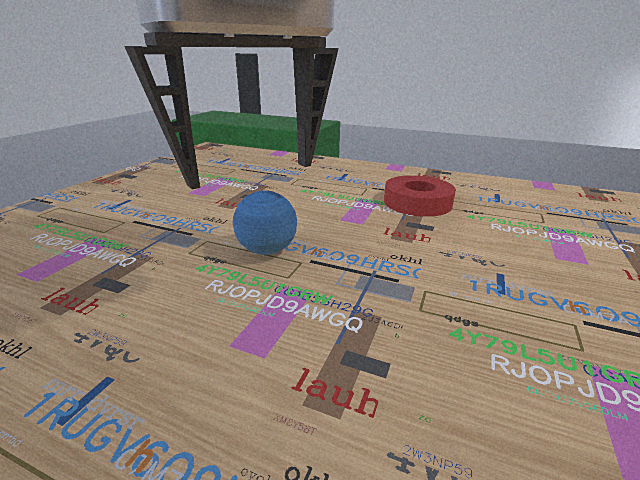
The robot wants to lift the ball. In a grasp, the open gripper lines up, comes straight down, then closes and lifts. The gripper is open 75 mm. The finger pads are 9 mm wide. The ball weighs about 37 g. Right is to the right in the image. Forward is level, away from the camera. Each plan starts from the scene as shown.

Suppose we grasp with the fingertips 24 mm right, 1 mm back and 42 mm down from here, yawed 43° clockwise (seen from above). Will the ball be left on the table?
Yes.

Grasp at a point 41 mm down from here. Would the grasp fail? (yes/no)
yes

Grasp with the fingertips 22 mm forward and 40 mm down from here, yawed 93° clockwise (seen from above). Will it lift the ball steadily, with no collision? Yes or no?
Yes

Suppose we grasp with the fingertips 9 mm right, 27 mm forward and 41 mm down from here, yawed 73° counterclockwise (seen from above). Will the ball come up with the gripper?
Yes

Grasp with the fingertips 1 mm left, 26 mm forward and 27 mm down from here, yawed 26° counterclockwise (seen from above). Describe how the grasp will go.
It slips out of the fingers as they lift.

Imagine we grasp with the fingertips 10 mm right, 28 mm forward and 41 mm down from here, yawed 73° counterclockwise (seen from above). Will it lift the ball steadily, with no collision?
Yes

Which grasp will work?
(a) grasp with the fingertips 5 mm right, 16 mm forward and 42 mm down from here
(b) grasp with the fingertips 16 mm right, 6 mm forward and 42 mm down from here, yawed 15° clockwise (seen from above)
(a)

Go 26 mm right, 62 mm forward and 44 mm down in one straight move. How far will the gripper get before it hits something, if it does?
About 52 mm

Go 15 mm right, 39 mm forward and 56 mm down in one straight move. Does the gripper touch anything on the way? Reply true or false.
true
